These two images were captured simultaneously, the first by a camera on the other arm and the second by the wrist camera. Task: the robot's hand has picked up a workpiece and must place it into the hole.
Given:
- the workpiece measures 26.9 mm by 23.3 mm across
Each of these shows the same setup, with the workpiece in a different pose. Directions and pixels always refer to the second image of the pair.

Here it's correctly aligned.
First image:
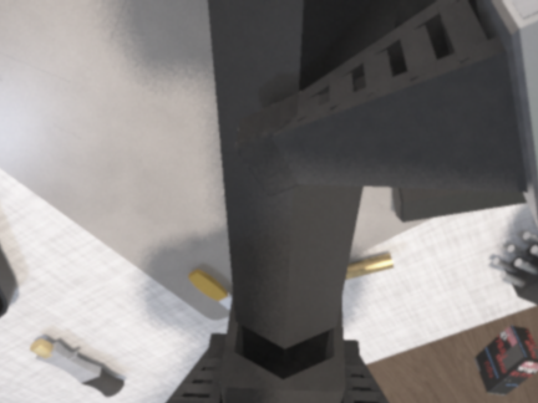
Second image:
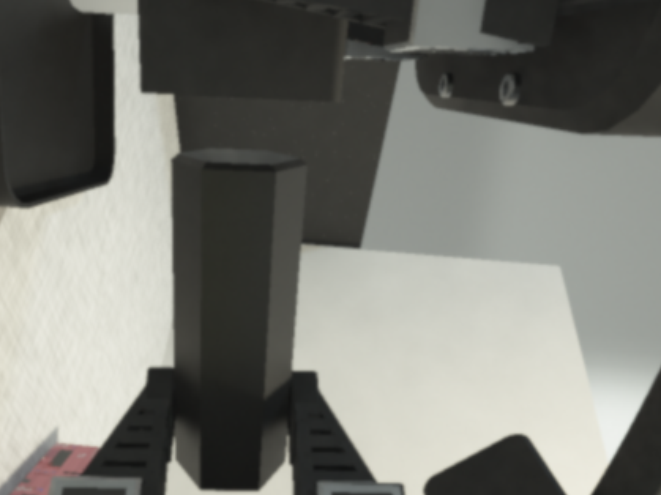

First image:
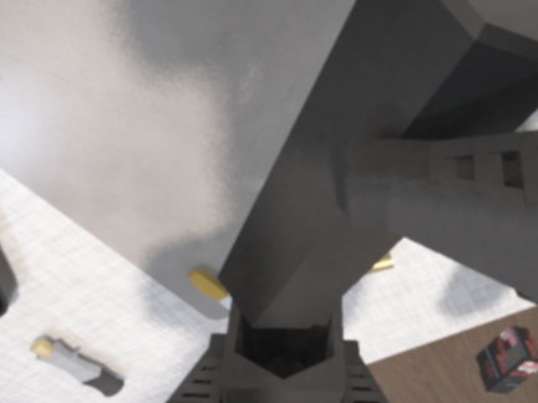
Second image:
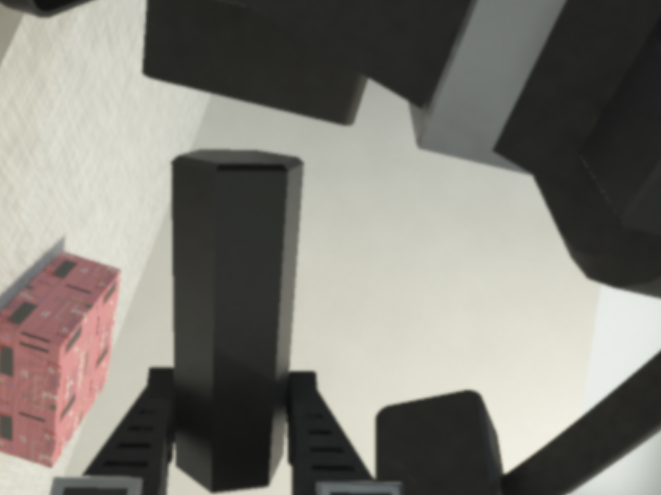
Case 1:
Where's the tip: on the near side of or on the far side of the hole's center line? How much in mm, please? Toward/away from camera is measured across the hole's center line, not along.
far side, 3.4 mm

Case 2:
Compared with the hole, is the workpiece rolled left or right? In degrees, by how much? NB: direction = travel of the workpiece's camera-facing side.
right, 17°

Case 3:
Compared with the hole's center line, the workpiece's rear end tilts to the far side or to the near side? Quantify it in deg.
near side, 20°
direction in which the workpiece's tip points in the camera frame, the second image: [0.04, -0.92, -0.39]
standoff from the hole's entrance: 18.3 mm
